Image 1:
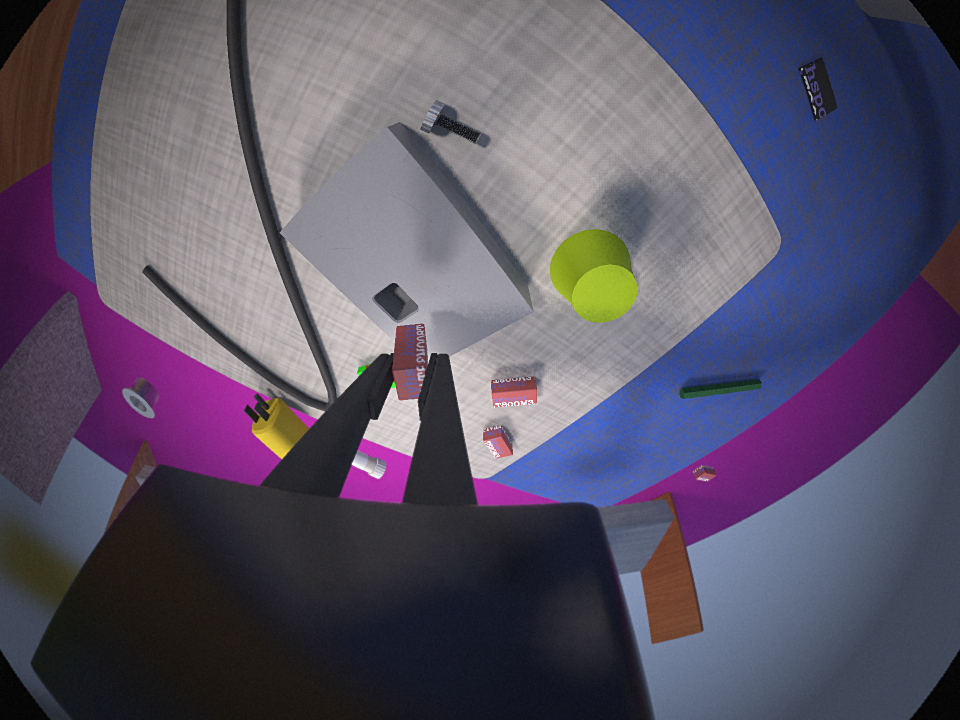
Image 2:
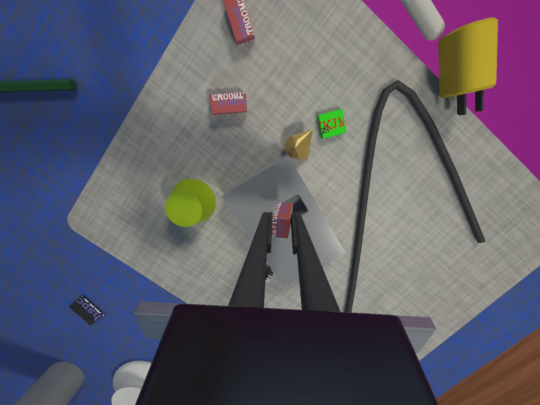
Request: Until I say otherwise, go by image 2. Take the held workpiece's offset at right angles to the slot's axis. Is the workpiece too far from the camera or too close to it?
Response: Too close to the camera, by 6.1 mm.
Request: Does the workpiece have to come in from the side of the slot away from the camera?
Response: No
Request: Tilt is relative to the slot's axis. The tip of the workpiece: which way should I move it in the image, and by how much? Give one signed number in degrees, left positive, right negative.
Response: 9°
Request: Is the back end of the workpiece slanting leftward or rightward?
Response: It slants leftward.
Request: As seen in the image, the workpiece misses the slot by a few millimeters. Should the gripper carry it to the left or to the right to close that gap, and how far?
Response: To the right, 9.7 mm
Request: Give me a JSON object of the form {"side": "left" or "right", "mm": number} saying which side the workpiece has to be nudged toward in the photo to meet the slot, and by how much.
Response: {"side": "right", "mm": 9.7}
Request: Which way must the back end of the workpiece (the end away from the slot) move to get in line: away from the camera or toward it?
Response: Toward it
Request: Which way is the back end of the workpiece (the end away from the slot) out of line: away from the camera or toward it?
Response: Away from the camera
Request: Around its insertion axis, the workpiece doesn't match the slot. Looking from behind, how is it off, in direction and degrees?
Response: Clockwise by 35°
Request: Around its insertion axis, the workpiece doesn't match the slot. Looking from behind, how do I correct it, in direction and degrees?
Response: Counter-clockwise by 35°
